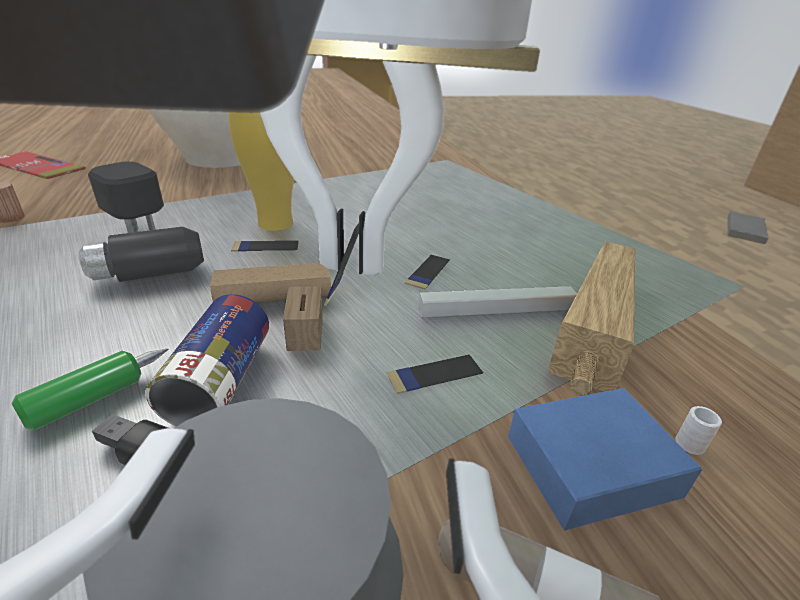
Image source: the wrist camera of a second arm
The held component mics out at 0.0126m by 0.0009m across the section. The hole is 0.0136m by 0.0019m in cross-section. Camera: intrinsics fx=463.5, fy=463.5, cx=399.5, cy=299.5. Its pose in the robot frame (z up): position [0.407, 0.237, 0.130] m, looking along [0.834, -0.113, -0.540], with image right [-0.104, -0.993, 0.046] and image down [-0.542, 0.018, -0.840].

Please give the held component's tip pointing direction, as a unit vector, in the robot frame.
[0.15, 0.32, -0.94]
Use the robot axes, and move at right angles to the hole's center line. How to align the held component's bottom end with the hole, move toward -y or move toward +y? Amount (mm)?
+y, 12 mm
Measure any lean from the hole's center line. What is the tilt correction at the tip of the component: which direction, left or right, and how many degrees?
Right, 18°
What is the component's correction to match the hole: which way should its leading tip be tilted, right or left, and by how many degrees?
Right, 18 degrees
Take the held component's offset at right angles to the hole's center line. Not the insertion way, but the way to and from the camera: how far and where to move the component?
12 mm farther from the camera
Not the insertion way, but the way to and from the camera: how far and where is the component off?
12 mm too close to the camera
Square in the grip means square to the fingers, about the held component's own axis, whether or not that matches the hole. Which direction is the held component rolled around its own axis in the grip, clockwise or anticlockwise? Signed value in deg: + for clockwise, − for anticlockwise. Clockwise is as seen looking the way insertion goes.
+3
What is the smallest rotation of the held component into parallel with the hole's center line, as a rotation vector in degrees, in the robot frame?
[-19, 9, 0]
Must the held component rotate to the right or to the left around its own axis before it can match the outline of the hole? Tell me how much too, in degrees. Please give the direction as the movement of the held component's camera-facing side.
Right, 20°
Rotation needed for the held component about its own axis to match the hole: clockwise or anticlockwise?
Anticlockwise
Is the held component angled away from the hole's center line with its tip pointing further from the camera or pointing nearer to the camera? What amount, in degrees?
Further, 11°
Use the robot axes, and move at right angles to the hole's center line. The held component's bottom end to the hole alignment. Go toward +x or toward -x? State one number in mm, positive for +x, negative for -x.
+11
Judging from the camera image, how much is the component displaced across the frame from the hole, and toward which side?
12 mm toward the right
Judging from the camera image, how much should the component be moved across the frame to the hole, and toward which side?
12 mm toward the left
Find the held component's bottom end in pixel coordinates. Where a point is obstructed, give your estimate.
(330, 297)
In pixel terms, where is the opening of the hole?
(303, 302)
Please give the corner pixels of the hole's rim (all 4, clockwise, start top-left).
(302, 293), (306, 293), (304, 310), (299, 310)
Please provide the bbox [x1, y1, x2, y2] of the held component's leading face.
[323, 289, 336, 306]
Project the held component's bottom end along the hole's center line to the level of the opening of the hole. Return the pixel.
(331, 315)
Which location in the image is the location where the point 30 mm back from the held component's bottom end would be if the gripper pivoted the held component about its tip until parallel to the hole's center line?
(327, 230)
